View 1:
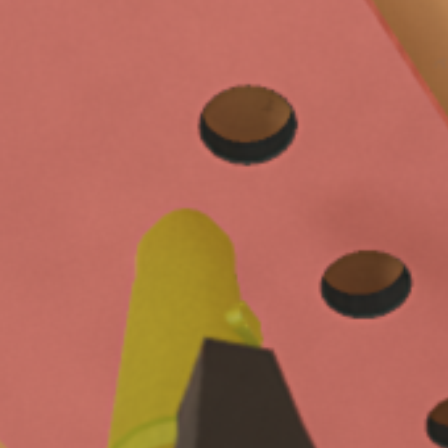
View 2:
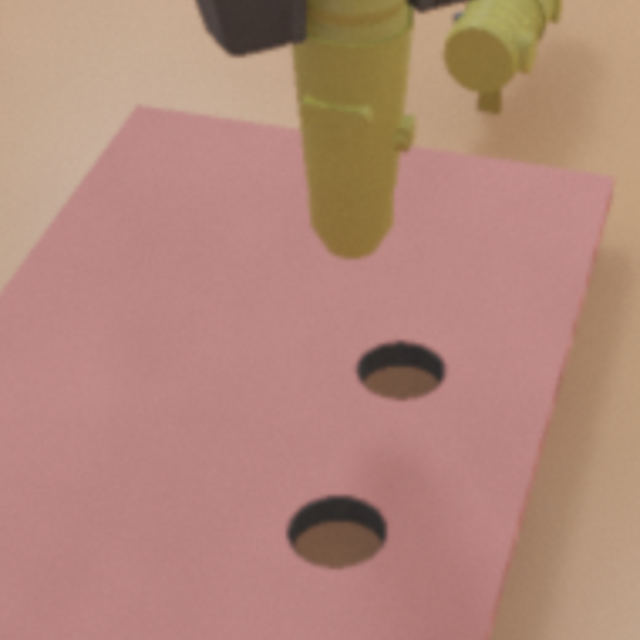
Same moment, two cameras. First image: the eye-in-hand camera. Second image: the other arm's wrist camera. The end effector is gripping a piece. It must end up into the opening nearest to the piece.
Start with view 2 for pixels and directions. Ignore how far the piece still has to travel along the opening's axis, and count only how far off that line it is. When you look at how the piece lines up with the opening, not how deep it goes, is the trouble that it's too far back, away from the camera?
Yes
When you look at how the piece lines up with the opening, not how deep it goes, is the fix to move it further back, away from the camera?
No
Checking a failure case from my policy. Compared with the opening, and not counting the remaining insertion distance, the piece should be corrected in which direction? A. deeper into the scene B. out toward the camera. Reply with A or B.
B
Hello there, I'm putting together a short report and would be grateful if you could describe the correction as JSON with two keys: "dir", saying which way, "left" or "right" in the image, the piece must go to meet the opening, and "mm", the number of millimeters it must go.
{"dir": "right", "mm": 6}
